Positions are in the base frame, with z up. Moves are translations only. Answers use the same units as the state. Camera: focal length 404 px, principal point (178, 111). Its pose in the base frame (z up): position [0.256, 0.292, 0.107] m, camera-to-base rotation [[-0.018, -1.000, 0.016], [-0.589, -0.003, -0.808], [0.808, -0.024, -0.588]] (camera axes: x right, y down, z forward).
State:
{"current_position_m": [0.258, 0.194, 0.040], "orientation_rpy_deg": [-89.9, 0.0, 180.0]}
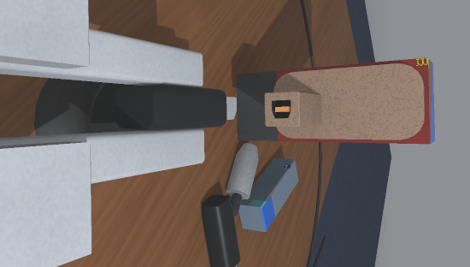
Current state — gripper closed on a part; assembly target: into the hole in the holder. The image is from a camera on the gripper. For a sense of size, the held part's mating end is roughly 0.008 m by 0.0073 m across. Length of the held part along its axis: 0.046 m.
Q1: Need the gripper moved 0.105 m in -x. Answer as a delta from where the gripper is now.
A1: [-0.105, 0.000, 0.000]
